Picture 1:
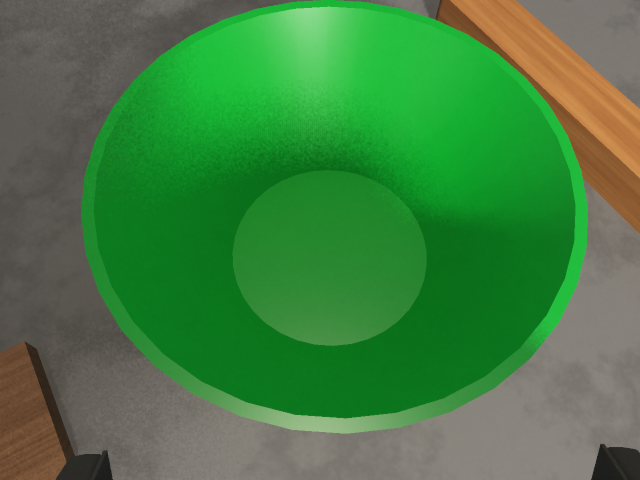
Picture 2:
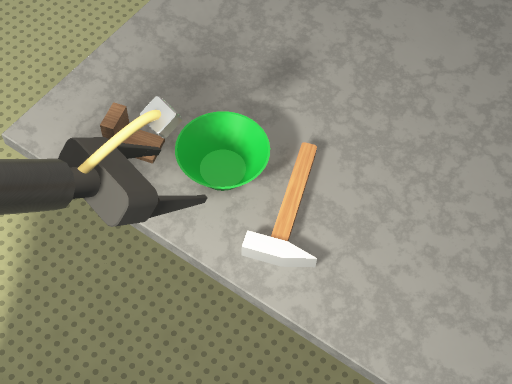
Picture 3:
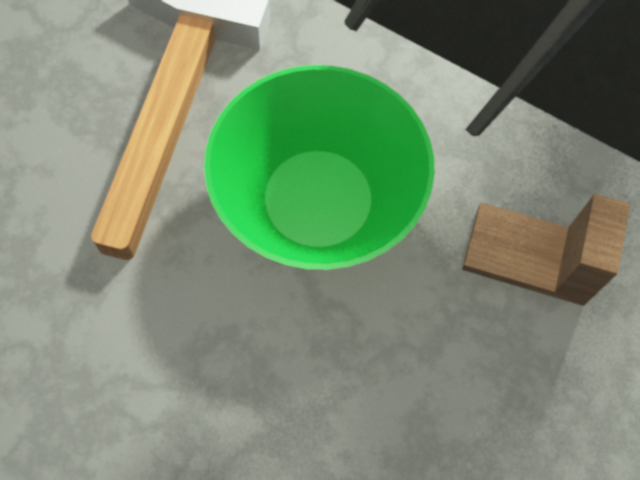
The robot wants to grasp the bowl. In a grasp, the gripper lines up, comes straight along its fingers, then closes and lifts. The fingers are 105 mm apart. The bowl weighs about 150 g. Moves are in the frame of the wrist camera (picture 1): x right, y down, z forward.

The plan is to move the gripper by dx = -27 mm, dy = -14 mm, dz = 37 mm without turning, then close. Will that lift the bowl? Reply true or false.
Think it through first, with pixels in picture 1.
Open fingertips: (66, 364) and (436, 360)
Their height above the table: 39 mm
Way in: a finger hits the bowl at (460, 404).
Answer: false
